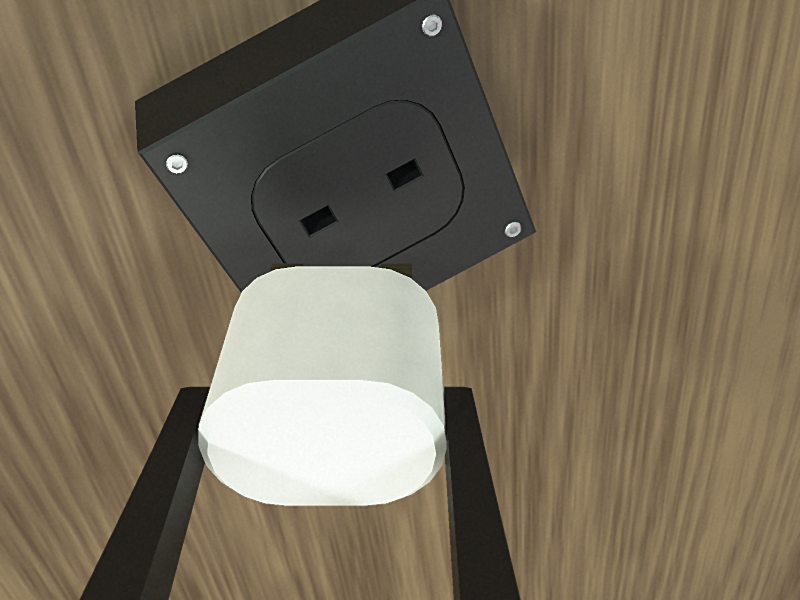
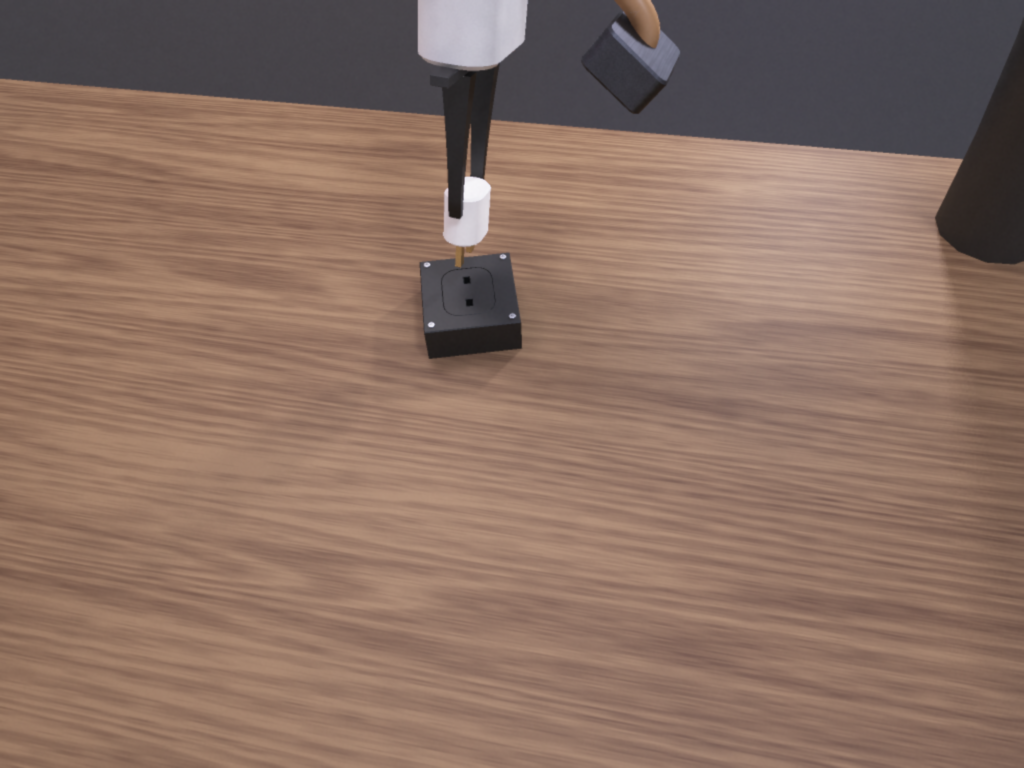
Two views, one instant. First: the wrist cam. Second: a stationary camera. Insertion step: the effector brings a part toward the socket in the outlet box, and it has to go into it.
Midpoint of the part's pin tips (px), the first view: [342, 270]
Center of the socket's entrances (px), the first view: [361, 198]
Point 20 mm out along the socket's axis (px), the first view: [385, 243]
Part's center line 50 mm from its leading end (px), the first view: [322, 444]
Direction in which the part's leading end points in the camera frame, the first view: [0.00, -0.56, 0.83]
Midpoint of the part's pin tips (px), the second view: [464, 258]
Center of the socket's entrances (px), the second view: [467, 290]
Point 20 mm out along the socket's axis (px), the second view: [465, 270]
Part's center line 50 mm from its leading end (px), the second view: [467, 190]
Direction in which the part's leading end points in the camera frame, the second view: [-0.08, 0.78, 0.62]
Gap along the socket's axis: 22.1 mm
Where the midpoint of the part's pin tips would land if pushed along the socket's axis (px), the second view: [467, 280]
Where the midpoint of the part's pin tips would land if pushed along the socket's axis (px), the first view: [320, 218]
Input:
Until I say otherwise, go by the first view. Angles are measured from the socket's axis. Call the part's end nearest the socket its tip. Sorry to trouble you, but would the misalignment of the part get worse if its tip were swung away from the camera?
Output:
Yes
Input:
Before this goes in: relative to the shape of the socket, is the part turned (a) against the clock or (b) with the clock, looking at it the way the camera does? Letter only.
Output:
b
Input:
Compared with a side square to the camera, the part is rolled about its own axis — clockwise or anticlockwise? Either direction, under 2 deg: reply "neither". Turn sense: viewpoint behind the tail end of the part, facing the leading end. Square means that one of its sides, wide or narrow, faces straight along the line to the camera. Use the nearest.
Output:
Anticlockwise
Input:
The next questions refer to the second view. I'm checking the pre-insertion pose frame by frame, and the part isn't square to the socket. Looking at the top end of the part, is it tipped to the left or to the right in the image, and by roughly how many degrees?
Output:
To the right, about 8°
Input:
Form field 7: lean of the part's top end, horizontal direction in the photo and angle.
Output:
Right, 8°
